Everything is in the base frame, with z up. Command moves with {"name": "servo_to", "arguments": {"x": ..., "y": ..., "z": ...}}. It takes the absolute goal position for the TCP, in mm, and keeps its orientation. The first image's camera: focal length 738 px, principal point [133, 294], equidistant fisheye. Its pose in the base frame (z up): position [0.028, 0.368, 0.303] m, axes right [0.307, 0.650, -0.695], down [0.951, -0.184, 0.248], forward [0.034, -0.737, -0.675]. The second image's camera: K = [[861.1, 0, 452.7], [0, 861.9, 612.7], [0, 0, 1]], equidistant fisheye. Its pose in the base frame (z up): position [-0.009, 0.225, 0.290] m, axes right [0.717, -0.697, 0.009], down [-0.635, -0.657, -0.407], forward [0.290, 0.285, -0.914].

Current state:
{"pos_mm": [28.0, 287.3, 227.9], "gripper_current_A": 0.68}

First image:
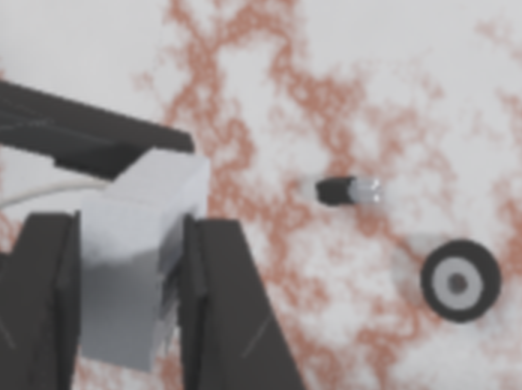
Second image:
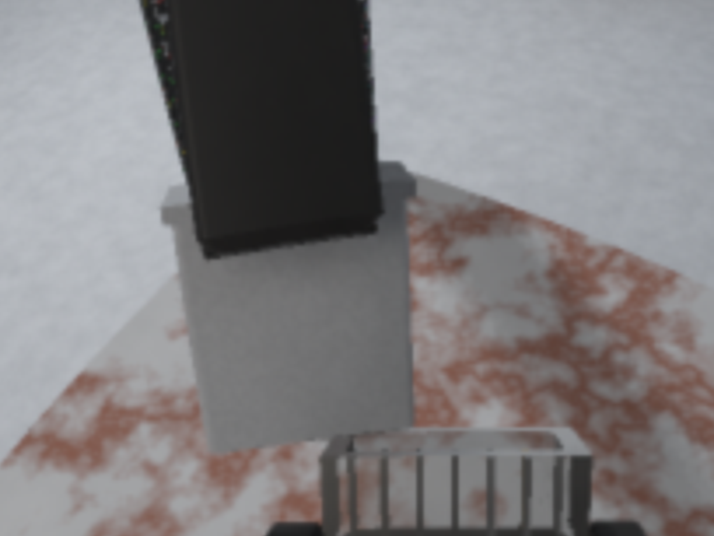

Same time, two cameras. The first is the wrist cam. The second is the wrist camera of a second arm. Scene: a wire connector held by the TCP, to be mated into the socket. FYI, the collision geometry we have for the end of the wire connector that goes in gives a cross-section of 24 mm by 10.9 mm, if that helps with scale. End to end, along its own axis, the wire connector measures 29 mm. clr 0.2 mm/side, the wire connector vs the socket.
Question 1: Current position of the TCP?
[28.0, 287.3, 227.9]

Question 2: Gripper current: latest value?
0.68 A
